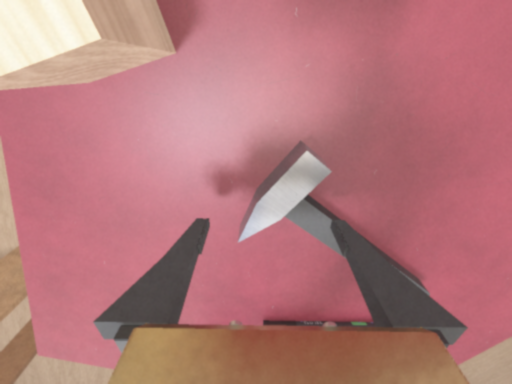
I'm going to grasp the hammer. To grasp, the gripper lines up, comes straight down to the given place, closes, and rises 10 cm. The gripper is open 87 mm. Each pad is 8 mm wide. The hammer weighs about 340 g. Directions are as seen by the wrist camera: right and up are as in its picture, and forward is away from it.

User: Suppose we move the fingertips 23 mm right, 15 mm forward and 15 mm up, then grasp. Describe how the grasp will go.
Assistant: It's held firmly, and lifts cleanly.
